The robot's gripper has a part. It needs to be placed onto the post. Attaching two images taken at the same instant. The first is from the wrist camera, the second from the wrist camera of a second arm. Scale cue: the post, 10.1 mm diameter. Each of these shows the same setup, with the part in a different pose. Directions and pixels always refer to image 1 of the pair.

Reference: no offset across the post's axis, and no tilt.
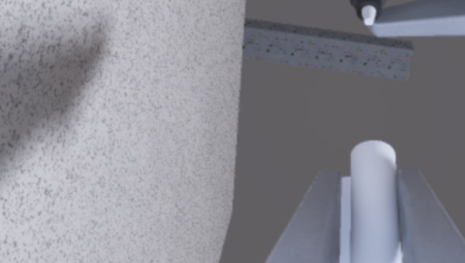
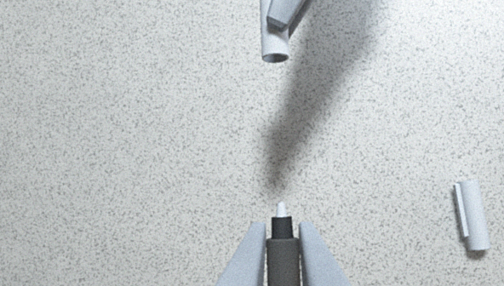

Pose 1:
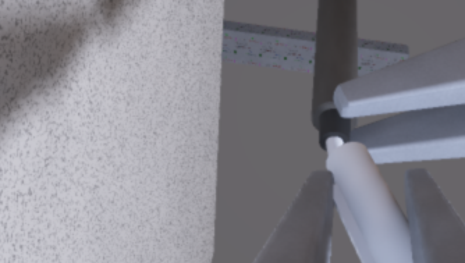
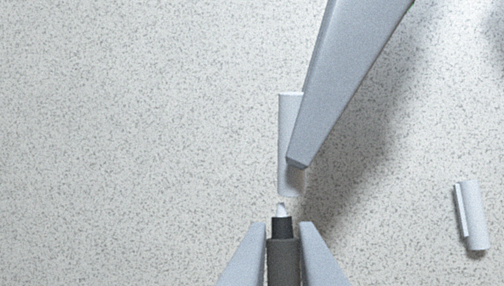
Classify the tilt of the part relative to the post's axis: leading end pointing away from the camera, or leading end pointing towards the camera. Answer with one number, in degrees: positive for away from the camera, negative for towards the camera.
3
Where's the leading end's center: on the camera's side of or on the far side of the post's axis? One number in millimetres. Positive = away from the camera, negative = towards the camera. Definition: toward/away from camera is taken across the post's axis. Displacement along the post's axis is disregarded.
-5
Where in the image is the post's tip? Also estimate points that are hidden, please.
(334, 158)
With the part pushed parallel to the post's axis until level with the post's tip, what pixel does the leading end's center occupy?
(346, 147)
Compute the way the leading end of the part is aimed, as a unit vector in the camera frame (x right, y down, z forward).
[-0.35, -0.61, 0.71]

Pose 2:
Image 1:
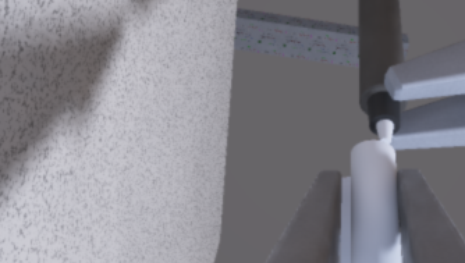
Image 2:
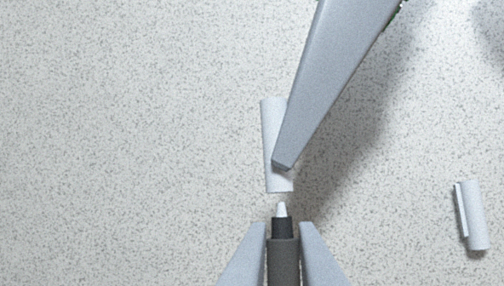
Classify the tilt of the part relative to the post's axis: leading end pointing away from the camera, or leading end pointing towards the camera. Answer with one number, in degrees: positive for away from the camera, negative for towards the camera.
-2
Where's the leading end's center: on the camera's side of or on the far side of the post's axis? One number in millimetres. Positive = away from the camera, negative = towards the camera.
0
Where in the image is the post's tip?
(385, 141)
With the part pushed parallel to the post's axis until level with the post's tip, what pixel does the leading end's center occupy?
(372, 142)
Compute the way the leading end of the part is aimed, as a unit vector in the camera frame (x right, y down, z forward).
[0.01, -0.72, 0.69]
